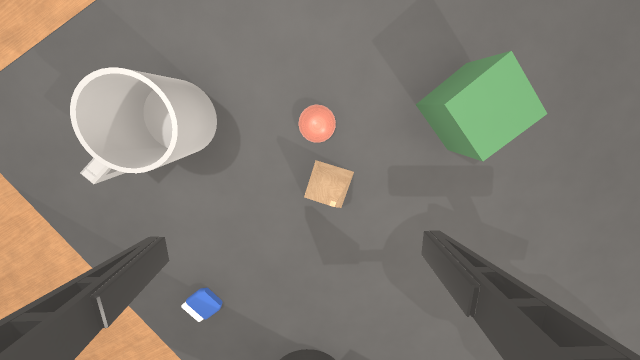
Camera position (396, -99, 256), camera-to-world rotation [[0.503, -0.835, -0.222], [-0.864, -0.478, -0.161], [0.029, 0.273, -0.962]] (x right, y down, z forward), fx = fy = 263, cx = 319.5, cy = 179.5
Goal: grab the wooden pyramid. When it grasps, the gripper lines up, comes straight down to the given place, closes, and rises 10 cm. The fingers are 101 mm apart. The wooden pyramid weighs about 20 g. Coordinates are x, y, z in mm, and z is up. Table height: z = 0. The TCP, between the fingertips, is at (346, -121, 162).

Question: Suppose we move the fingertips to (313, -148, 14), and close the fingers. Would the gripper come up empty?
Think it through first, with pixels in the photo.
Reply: Open fingertips: (261, 206) and (364, 204)
Their height above the table: 14 mm
Way in: clear.
The fingers overlap it by 18 mm from their tips.
They meet a corner or a slope.
That's too steep for friction to hold.
Answer: Yes.
